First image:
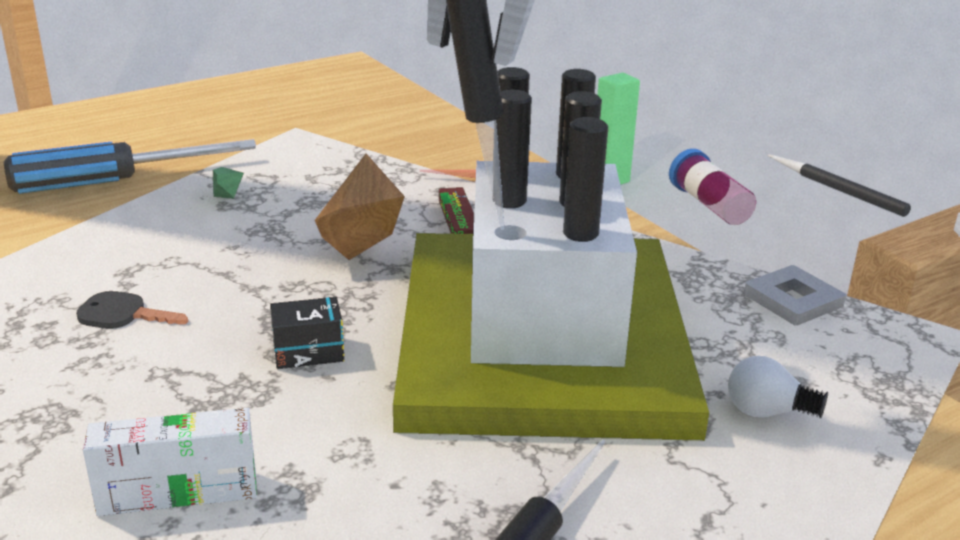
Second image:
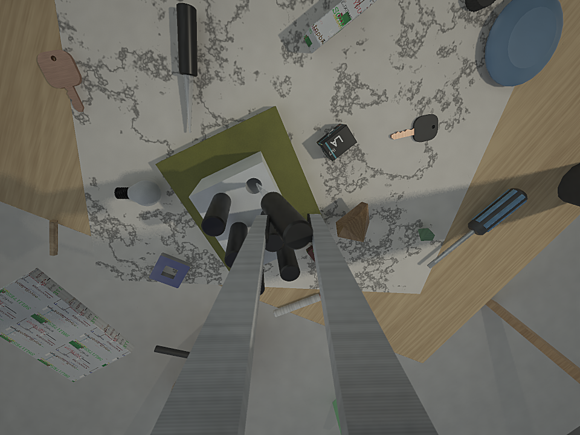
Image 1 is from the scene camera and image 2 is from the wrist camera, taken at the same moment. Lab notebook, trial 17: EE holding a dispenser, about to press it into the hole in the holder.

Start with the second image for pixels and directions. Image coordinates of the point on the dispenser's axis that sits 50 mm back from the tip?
[272, 203]

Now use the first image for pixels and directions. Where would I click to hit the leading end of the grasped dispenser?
[502, 229]

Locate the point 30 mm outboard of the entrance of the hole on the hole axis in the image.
[513, 166]

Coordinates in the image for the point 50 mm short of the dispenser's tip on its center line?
[484, 114]

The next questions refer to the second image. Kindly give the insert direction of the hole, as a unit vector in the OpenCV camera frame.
[-0.14, -0.40, 0.91]

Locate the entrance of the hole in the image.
[253, 186]

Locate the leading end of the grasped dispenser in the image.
[256, 183]

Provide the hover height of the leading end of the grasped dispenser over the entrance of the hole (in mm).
2.2 mm

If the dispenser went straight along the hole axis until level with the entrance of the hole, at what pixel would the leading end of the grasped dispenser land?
[256, 183]

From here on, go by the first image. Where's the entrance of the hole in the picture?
[510, 232]

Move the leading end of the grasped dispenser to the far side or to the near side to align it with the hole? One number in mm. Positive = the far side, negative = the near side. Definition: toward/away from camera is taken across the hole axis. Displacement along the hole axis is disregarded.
1.3

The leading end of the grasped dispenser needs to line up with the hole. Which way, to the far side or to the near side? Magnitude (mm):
far side, 1.3 mm

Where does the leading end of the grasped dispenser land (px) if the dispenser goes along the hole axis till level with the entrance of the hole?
[502, 233]

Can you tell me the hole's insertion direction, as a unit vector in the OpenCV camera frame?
[-0.02, 0.87, 0.50]

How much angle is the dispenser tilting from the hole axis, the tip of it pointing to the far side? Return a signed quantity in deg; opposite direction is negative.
-3

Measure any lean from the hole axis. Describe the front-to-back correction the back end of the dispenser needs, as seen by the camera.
Leaning toward the camera

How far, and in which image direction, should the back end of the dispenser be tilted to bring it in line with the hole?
10° to the right

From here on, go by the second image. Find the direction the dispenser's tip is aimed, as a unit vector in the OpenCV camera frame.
[-0.32, -0.37, 0.88]

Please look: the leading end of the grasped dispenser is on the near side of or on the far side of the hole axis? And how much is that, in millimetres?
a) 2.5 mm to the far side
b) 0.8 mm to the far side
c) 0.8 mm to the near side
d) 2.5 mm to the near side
d

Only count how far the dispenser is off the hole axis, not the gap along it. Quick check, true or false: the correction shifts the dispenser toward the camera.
False
